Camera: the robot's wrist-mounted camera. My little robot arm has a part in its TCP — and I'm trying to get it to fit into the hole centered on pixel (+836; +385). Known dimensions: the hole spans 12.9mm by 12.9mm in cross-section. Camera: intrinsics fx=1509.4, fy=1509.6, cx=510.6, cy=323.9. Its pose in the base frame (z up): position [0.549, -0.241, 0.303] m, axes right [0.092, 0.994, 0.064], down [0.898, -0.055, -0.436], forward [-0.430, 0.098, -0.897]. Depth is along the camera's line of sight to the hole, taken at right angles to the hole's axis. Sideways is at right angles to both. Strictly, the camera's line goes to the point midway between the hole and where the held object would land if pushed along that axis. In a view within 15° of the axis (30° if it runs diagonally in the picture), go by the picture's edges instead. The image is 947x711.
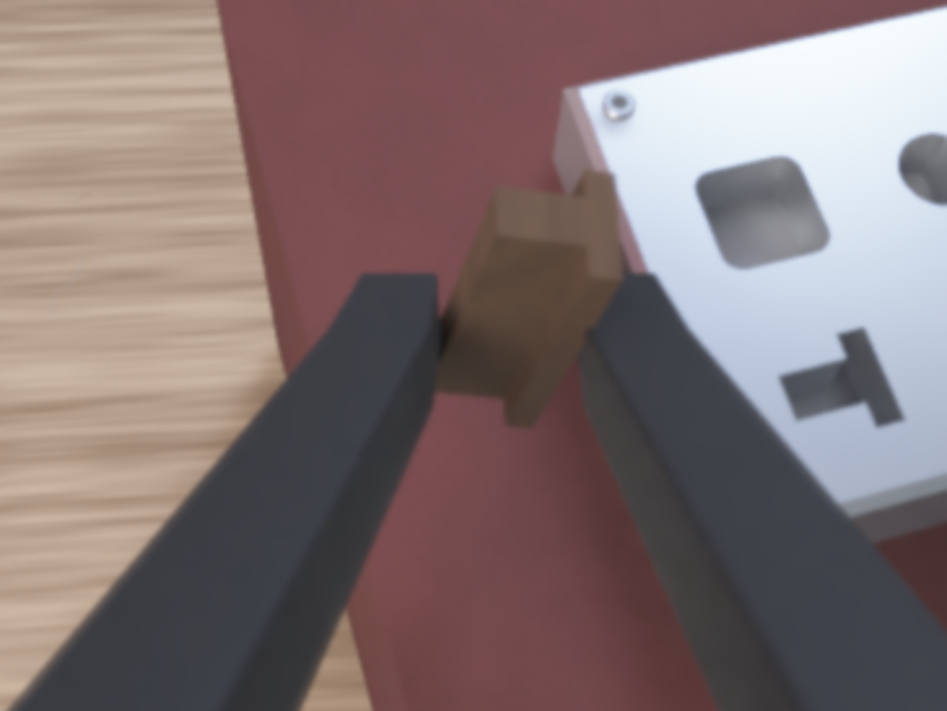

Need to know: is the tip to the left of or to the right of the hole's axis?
left

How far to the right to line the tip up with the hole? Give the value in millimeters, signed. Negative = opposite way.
39.5

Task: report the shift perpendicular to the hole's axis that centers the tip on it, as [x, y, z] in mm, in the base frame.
[2.7, 42.8, 0.0]

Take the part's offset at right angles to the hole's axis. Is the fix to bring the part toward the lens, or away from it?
Away from the lens, 16.8 mm.

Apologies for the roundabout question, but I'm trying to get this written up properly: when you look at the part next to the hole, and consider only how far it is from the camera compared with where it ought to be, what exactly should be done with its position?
Move it farther from the camera

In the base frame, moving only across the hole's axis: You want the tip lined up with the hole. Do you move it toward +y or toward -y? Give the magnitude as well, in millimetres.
42.8 mm +y

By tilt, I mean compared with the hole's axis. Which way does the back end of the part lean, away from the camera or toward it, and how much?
Away from the camera, 7 degrees.

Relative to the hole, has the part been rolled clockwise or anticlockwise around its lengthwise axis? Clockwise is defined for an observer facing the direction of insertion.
clockwise

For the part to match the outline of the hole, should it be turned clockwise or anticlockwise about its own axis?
anticlockwise

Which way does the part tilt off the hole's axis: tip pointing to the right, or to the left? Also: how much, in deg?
8° left

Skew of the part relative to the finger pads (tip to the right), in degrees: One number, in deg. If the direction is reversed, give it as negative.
-14

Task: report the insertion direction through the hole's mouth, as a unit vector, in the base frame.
[0.00, 0.00, -1.00]

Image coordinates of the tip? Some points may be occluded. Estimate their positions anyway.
(479, 375)

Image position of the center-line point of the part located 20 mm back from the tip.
(522, 289)

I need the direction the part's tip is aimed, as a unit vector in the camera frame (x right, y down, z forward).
[-0.24, 0.48, 0.85]

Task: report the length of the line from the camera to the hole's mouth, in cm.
18.5 cm

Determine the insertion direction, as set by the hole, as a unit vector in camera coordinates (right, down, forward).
[-0.06, 0.44, 0.90]

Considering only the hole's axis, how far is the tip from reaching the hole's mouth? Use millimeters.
3.1 mm

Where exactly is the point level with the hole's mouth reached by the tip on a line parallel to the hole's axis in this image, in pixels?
(478, 386)

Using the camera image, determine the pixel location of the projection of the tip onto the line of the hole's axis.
(842, 374)
